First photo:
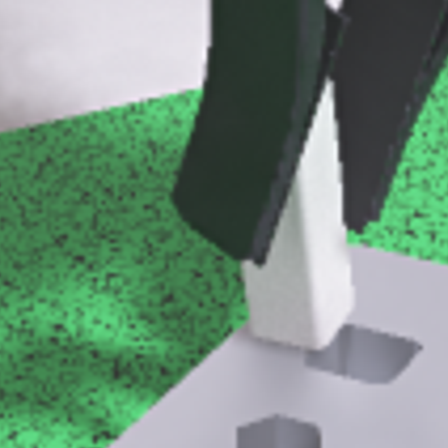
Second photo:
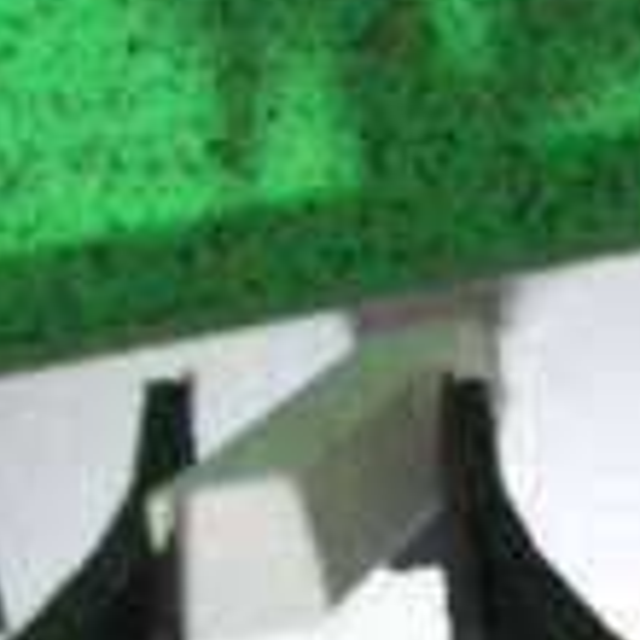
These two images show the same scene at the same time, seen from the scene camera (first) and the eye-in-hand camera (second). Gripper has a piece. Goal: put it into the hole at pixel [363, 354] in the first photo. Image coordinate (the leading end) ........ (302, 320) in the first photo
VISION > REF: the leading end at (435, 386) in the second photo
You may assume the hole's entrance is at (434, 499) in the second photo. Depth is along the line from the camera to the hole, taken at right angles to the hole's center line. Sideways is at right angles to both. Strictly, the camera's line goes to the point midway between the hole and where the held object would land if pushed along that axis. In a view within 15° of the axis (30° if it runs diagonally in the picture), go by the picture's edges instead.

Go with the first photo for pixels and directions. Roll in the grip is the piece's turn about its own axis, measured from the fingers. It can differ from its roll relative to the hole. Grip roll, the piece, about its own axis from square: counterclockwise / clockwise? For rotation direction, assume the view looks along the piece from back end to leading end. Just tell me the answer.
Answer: counterclockwise
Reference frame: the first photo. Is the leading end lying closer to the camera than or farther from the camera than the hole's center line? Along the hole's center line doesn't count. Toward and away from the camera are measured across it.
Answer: farther
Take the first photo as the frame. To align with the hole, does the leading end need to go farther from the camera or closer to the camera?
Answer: closer
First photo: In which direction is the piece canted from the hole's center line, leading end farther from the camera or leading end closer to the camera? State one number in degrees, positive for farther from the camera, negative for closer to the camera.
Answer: 10
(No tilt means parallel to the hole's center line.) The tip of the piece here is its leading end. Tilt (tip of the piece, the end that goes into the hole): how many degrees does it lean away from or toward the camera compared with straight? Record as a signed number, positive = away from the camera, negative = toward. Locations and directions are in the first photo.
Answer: 10°
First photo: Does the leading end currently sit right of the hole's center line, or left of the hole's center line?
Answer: left
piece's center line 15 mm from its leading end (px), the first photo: (292, 237)
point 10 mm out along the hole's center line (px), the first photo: (364, 292)
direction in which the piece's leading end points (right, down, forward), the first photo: [0.12, 0.79, 0.60]
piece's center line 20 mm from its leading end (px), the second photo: (366, 447)
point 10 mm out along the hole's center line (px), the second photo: (422, 531)
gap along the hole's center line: 0.0013 m
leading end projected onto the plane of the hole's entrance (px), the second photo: (436, 382)
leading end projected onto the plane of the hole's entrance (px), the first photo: (303, 327)
